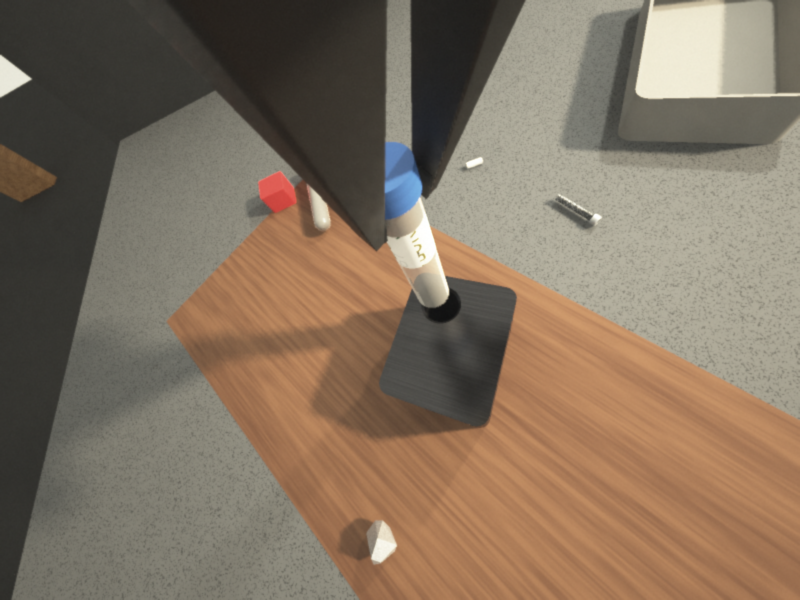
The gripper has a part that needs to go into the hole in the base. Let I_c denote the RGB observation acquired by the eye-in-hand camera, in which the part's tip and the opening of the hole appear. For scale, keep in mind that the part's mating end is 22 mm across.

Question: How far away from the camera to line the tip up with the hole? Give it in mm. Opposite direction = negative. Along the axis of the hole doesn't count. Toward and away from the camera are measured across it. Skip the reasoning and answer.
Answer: -9.1
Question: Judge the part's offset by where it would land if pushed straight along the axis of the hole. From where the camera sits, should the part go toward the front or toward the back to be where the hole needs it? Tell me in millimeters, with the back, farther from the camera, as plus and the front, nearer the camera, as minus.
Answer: -9.1 mm
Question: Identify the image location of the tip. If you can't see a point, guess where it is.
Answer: (433, 293)
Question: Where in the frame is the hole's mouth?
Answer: (440, 304)
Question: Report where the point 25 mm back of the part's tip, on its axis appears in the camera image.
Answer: (426, 277)
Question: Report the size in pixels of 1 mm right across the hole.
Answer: 1.5
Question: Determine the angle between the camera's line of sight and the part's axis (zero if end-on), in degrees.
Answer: 26.9
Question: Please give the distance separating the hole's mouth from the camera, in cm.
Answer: 21.1 cm
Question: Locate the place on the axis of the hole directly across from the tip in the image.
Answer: (440, 303)
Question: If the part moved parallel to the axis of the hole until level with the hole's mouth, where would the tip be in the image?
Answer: (433, 294)
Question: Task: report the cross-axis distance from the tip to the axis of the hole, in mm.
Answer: 9.3
